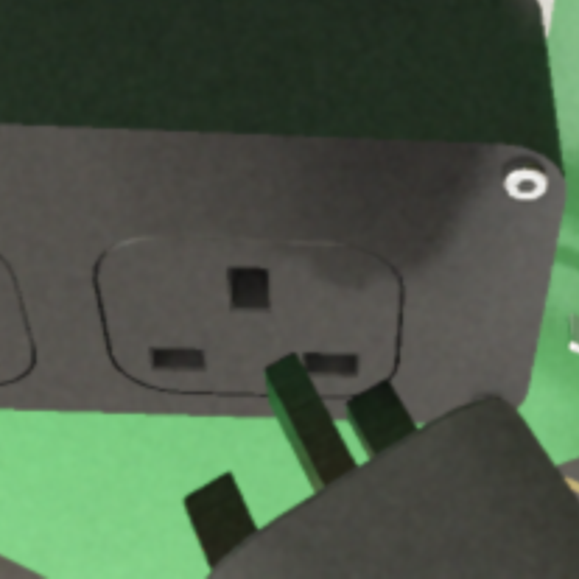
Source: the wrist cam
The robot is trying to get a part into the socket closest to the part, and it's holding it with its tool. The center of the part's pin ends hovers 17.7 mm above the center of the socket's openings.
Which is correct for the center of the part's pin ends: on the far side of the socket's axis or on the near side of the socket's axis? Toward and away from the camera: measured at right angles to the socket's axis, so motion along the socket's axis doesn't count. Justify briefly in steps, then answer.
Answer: Leading end at [284, 405], socket at [251, 323]
Gap along the axis ≈ 17.7 mm
Pushed straight in, it lands at [299, 278]
Its miss has a component of 49.0 px to the near side
Scale that way ≈ 4.45 px/mm
Offset = 49.0 / 4.45 = 11.0 mm
Answer: Near side
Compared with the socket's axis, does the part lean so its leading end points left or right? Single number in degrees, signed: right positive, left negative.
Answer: -33
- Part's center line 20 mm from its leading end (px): [366, 563]
